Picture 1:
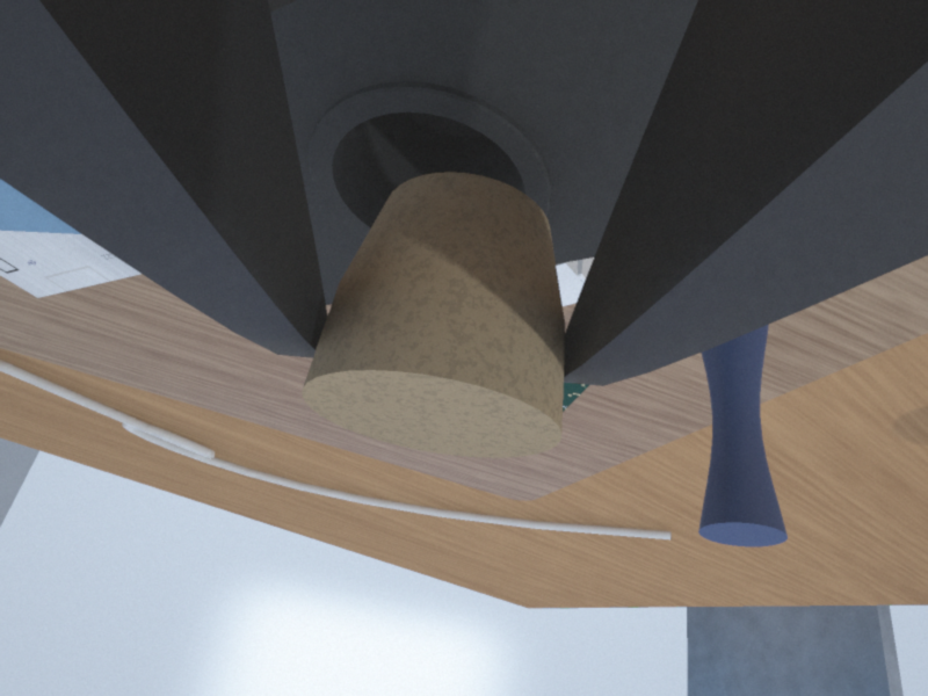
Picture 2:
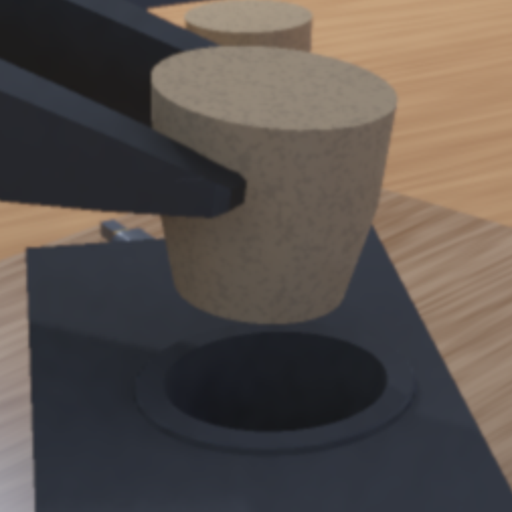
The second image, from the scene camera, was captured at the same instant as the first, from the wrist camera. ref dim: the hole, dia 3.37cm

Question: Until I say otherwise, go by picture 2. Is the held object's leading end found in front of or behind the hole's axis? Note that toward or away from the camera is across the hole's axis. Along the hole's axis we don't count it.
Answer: Behind
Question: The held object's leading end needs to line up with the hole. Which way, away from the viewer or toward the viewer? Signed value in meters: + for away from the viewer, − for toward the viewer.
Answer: -0.0099
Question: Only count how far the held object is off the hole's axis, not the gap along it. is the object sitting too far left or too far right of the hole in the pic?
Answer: too far left
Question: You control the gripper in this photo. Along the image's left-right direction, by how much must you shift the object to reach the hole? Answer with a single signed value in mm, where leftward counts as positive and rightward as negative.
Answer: -2.0 mm
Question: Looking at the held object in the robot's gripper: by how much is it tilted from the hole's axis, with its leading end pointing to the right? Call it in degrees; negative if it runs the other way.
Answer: -6
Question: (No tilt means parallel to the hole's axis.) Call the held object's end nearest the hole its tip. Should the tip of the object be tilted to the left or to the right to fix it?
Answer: The tip should be tilted to the right.
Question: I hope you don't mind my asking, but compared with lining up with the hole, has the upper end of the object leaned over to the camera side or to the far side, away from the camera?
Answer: Camera side
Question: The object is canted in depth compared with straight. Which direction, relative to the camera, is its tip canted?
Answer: Away from the camera
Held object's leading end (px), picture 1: (467, 226)
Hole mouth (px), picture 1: (428, 191)
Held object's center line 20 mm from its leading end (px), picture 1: (445, 341)
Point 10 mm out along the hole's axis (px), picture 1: (416, 236)
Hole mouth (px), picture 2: (276, 378)
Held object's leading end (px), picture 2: (259, 285)
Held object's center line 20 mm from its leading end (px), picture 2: (269, 163)
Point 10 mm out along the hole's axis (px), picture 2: (274, 318)
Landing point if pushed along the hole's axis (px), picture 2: (261, 350)
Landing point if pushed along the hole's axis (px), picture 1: (477, 174)
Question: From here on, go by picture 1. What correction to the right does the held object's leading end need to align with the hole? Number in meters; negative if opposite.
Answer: -0.0075
